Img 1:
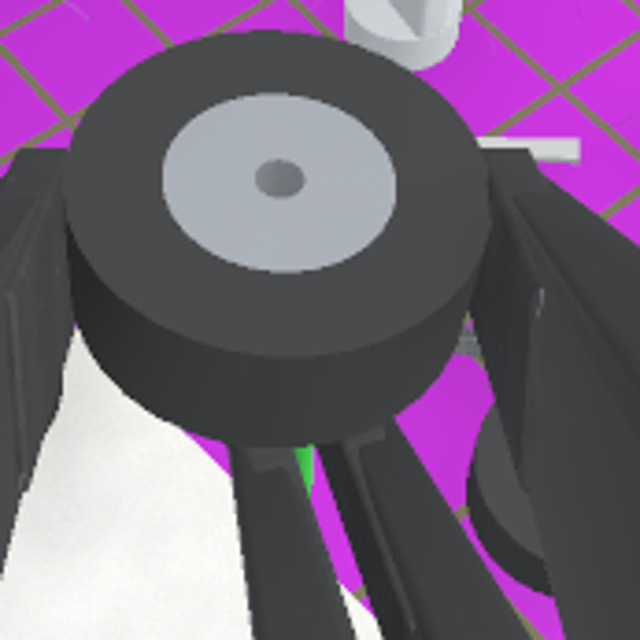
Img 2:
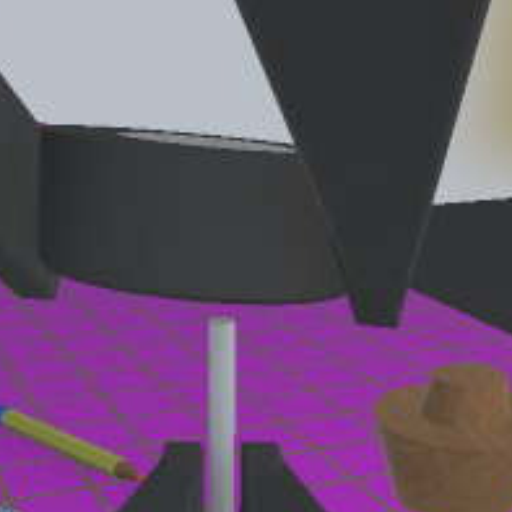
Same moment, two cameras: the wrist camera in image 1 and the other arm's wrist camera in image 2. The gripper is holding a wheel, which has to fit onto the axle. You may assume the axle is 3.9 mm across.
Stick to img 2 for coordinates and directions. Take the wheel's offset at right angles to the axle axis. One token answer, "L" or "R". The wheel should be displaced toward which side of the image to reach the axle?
R

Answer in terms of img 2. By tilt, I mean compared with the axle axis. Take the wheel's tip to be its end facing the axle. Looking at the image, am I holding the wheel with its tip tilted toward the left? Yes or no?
Yes

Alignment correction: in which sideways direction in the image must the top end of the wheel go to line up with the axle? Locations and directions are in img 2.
Left

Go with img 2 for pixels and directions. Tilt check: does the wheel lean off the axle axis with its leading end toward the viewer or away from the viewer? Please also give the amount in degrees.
toward, 4.5°

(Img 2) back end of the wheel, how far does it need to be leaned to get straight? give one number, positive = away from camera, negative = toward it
-4.5°

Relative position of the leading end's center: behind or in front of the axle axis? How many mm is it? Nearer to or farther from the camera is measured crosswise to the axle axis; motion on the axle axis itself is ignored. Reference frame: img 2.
in front, 1 mm

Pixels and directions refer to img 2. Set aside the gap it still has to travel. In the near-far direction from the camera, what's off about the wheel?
It's too near the camera.
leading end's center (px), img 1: (269, 281)
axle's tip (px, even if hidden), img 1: (295, 298)
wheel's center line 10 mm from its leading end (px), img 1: (274, 226)
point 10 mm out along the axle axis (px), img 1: (296, 253)
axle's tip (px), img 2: (221, 320)
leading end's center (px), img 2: (197, 272)
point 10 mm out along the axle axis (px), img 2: (221, 252)
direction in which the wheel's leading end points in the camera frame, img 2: [-0.09, 0.92, 0.38]
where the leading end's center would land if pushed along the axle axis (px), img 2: (197, 322)
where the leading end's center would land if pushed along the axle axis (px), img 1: (269, 313)
